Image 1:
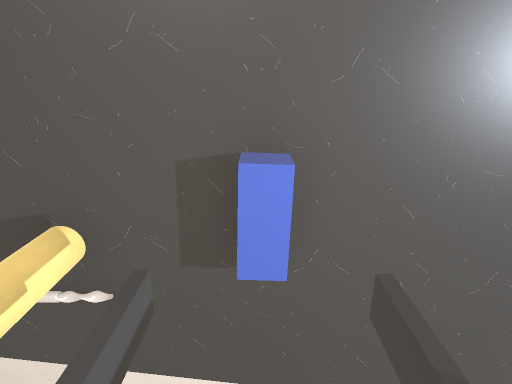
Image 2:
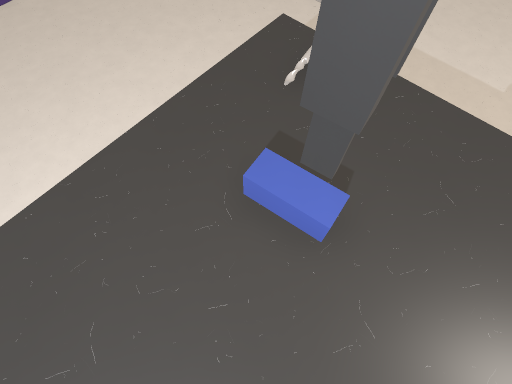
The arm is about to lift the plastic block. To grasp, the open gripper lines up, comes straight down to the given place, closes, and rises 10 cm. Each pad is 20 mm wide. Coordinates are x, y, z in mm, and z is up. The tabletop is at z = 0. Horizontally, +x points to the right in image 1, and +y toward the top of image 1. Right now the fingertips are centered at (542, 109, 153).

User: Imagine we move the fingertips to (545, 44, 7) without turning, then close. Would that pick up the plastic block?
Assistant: Yes
